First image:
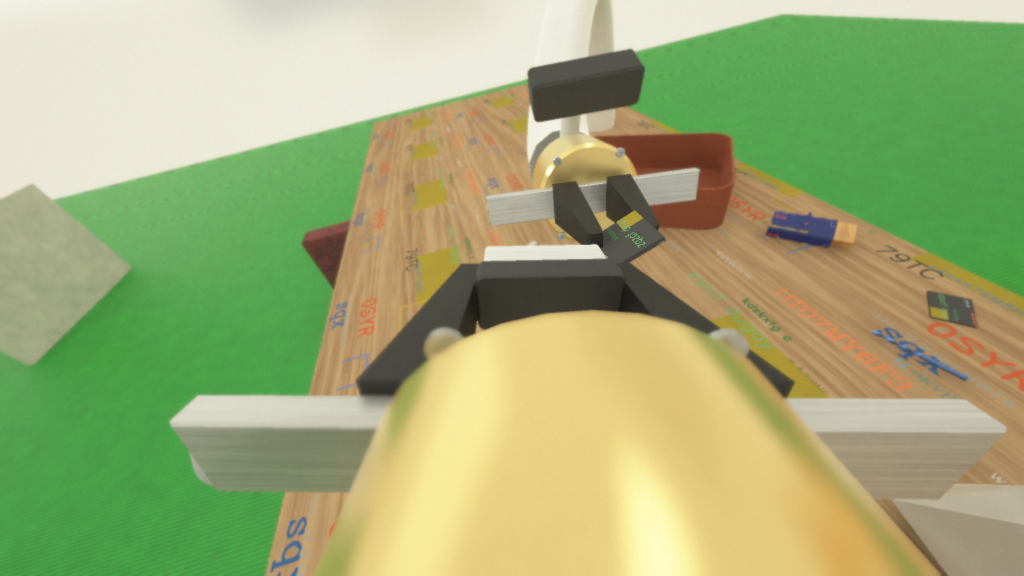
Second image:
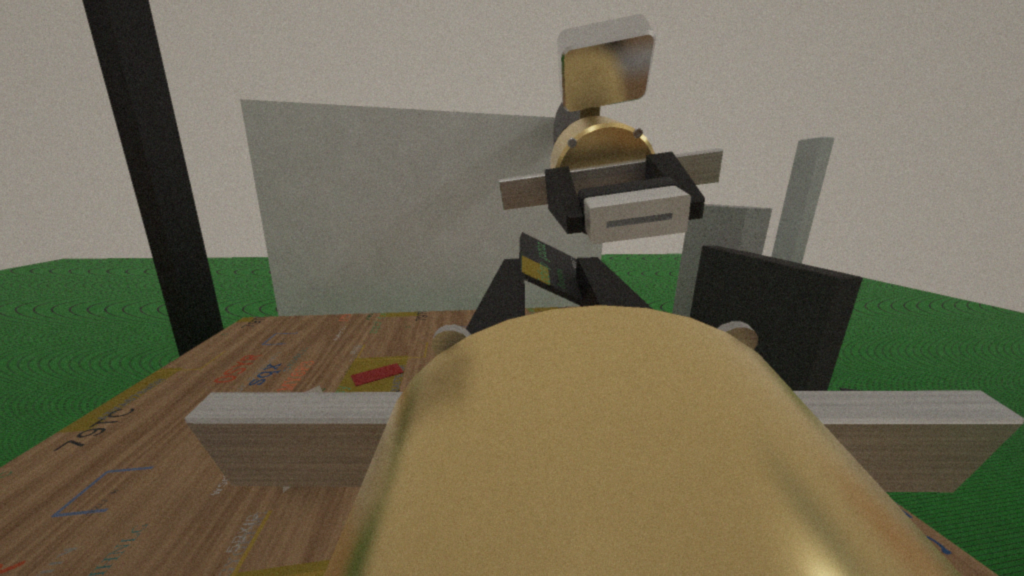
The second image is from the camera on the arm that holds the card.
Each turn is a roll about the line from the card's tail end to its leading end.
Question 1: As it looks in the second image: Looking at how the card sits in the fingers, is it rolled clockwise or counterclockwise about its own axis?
clockwise
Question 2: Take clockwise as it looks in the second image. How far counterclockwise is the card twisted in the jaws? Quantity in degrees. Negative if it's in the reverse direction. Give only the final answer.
-29
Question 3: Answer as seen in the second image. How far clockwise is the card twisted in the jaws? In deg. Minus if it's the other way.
+29
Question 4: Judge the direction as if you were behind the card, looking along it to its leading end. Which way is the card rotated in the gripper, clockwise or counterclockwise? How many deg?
clockwise, 29 degrees
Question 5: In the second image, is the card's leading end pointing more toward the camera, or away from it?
away
